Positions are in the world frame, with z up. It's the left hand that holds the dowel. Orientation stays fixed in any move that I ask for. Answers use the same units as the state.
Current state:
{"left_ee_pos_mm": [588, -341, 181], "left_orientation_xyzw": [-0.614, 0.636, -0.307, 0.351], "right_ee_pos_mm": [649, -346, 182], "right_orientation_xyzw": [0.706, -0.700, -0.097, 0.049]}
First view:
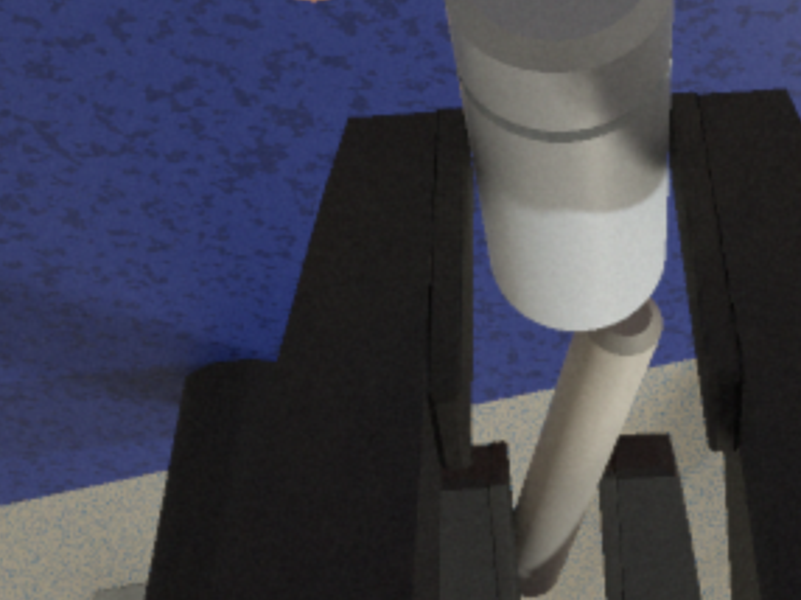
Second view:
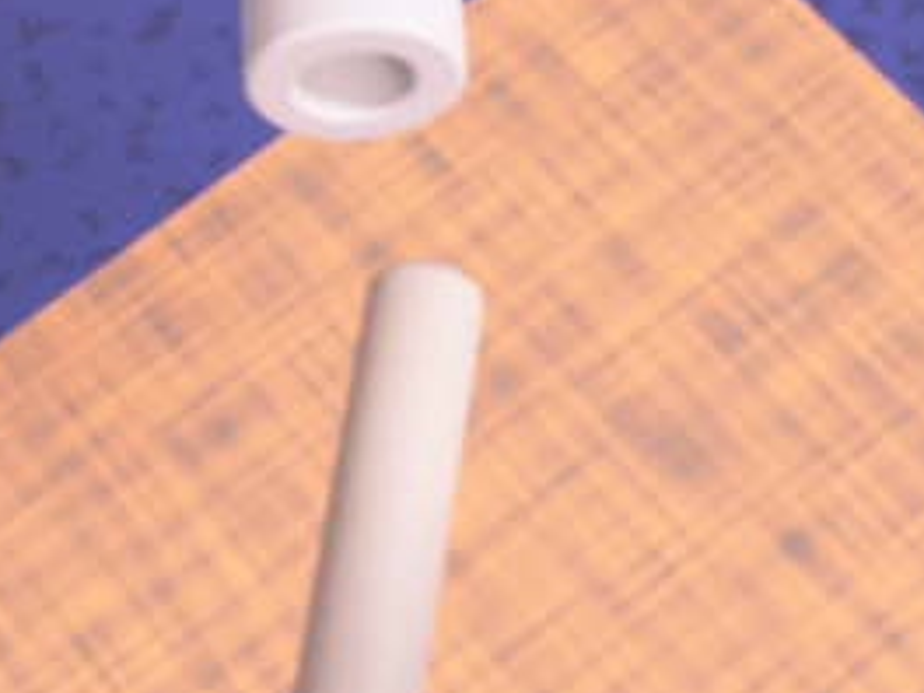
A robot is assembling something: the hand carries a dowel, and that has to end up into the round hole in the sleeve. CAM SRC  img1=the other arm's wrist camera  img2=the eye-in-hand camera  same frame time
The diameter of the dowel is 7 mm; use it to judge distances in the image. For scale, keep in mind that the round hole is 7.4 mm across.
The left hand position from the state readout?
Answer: [588, -341, 181]
